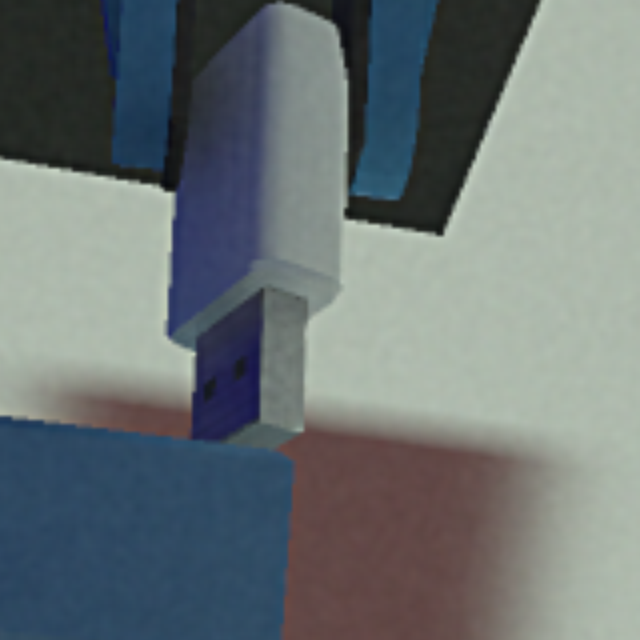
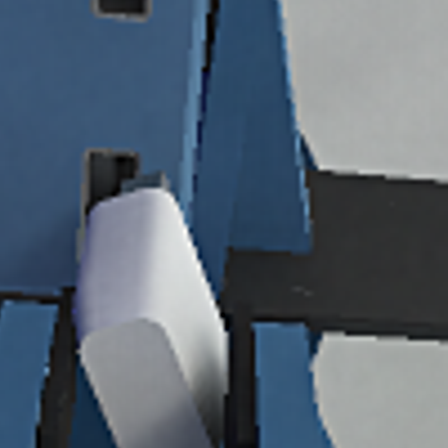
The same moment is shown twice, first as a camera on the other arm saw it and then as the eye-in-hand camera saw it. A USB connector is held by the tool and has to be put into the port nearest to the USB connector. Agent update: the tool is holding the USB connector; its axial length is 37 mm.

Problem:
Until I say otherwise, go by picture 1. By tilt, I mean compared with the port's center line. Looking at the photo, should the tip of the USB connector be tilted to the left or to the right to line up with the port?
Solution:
To the left.

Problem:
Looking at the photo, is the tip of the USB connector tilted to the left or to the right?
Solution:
To the right.

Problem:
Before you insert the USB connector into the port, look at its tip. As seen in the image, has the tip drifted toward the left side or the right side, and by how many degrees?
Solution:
The right side, 2 degrees

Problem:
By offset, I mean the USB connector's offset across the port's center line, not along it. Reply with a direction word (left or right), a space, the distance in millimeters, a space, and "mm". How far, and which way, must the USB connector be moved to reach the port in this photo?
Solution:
left 5.3 mm

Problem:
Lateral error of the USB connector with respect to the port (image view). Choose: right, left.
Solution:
Right

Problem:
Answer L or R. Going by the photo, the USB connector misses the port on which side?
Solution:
R
